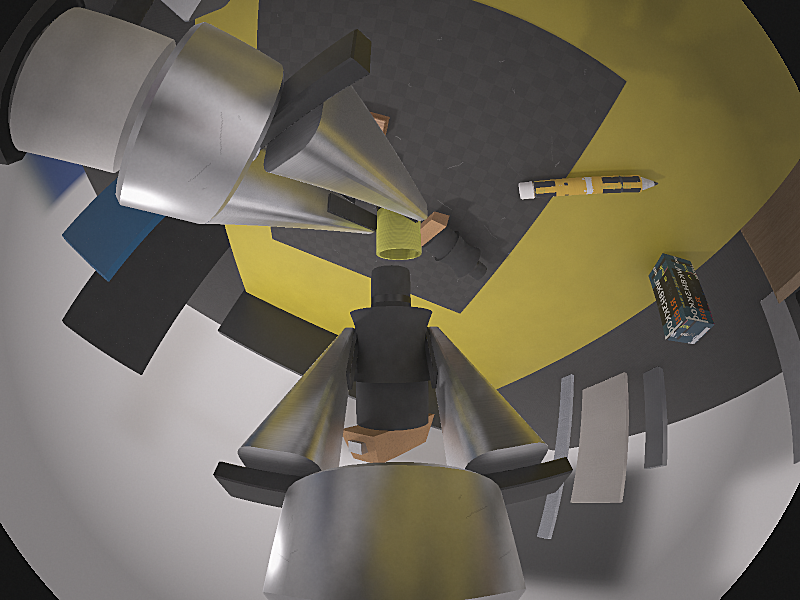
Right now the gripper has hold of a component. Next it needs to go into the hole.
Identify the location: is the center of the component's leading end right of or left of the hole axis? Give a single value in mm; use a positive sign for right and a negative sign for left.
-4.4

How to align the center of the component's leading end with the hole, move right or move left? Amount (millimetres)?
Right, 4.4 mm

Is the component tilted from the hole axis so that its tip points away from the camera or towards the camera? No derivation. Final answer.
Away

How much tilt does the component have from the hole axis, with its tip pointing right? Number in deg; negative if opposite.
-1

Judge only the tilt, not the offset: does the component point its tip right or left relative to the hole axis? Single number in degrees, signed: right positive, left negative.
-1
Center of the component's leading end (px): [390, 271]
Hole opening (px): [399, 254]
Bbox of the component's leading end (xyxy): [372, 265, 408, 276]
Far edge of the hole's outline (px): [398, 259]
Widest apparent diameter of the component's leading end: 36 px
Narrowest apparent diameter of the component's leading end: 11 px
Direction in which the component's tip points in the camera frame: [-0.01, -0.97, 0.25]
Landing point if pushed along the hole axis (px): [390, 255]
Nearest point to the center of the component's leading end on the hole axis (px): [399, 270]
